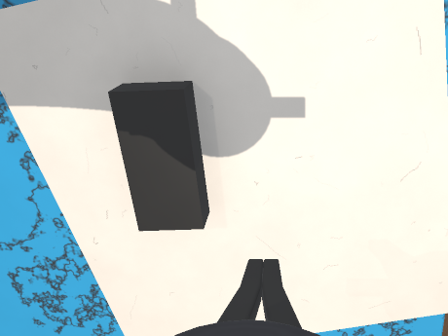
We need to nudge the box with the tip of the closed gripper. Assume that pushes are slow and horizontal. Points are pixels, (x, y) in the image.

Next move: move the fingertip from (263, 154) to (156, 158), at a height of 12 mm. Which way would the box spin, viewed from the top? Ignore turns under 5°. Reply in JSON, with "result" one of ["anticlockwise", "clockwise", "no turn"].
{"result": "no turn"}
